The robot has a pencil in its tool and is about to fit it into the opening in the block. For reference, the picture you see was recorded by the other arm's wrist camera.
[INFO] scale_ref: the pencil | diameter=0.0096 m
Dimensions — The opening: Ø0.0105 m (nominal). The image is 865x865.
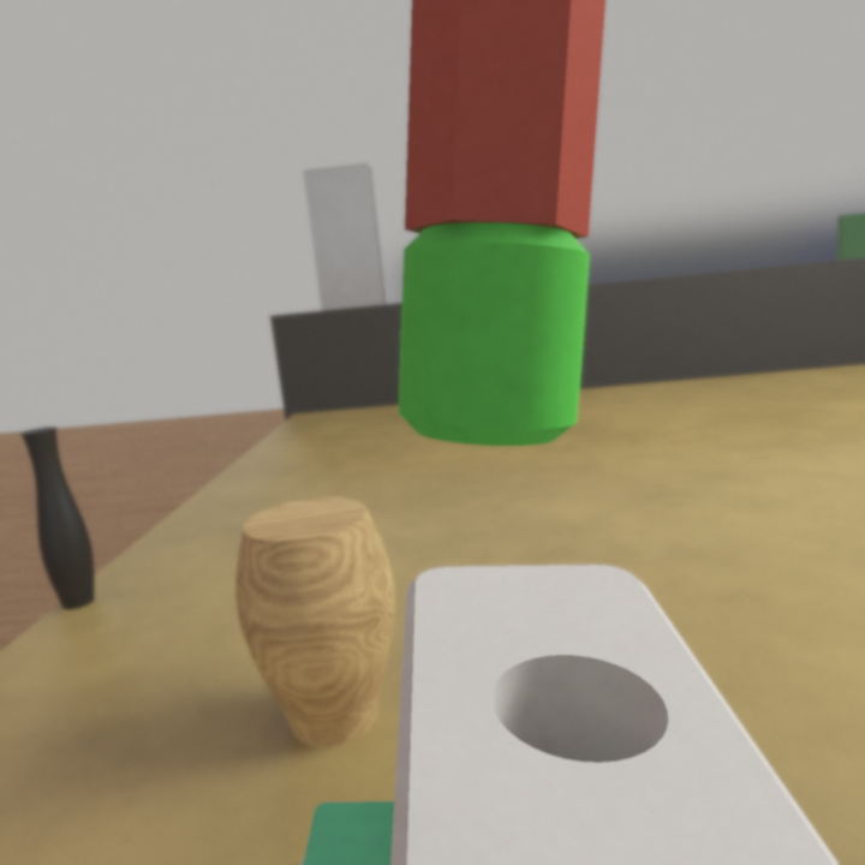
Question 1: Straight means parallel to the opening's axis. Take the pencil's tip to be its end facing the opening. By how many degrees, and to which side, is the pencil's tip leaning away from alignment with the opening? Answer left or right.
2.2 degrees, left
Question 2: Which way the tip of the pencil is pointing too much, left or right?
It points too much to the left.
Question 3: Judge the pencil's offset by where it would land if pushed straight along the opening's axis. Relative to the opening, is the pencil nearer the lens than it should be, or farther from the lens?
Nearer
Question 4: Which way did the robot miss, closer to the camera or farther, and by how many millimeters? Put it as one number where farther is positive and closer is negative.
-1.5 mm
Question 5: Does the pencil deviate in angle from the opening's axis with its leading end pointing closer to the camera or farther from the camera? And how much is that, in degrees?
closer, 4.8°
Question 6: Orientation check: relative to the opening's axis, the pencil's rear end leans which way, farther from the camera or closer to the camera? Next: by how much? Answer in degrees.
farther, 4.8°
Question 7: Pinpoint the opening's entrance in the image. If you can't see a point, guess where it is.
(578, 702)
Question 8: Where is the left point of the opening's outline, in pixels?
(492, 694)
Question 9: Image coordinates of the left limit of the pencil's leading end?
(417, 429)
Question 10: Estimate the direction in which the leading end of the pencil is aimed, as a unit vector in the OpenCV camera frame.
[-0.04, 0.99, 0.16]
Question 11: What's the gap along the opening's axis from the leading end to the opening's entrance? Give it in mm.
17.1 mm
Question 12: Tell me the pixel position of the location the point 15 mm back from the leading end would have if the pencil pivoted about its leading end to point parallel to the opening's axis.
(488, 138)
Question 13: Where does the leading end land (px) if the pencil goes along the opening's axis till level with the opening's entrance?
(483, 709)
